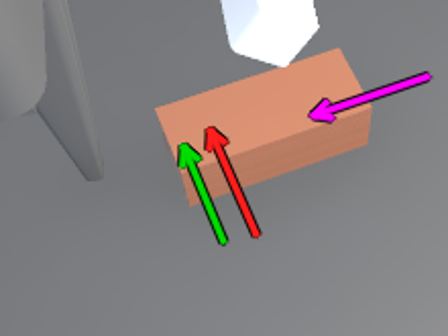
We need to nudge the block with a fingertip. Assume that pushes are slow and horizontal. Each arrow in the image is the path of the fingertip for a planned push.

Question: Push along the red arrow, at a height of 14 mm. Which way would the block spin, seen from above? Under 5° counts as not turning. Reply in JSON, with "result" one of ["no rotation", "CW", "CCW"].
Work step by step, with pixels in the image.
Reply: The push goes from [256, 234] to [210, 130].
In the image, it goes mostly up.
The center of mass is at [264, 127].
The push's line passes left of the center of mass.
Pushing up, left of the center of mass, turns it clockwise.
Answer: {"result": "CW"}
